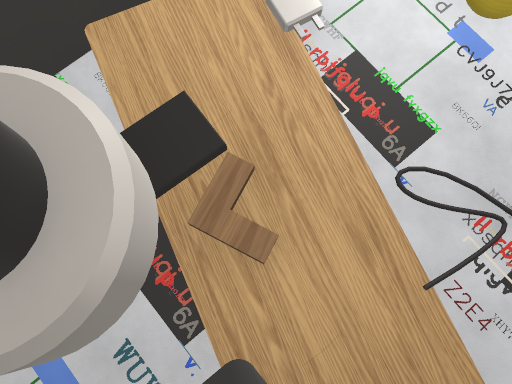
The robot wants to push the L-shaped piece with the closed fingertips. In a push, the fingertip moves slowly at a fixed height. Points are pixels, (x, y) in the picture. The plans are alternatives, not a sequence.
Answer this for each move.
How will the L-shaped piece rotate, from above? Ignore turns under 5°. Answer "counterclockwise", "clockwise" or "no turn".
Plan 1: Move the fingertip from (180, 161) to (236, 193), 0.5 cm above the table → clockwise
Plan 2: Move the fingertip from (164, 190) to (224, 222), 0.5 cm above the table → counterclockwise
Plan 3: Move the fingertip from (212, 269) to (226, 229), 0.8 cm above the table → no turn
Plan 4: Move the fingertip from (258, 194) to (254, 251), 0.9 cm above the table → clockwise
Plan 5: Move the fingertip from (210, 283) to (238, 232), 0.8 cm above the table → counterclockwise
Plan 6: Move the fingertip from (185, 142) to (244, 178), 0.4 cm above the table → clockwise
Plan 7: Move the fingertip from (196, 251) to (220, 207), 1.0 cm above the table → clockwise
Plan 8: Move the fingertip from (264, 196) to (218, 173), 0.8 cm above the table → counterclockwise
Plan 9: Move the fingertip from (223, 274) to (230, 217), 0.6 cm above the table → no turn
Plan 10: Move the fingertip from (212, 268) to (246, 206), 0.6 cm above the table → counterclockwise
